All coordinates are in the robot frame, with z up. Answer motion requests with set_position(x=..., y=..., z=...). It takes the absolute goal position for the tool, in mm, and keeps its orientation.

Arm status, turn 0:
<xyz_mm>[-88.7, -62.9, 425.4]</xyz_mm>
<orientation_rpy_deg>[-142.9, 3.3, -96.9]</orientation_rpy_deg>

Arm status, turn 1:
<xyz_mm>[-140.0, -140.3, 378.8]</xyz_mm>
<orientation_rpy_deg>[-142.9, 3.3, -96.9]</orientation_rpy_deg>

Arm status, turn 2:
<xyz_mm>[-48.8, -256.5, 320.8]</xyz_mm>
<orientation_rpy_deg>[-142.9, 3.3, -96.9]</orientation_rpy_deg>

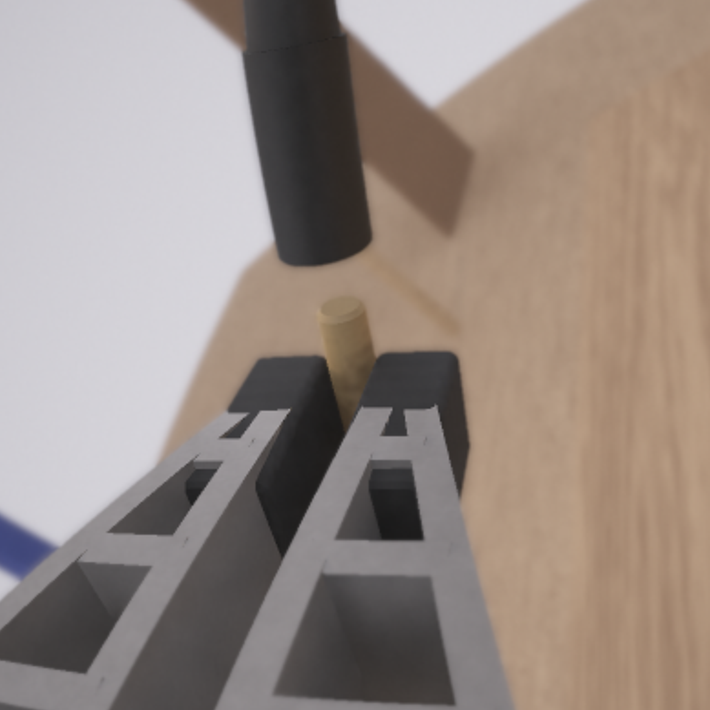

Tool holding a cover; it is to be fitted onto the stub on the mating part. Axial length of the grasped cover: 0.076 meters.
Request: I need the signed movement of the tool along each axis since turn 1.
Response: [91.2, -116.2, -58.0]
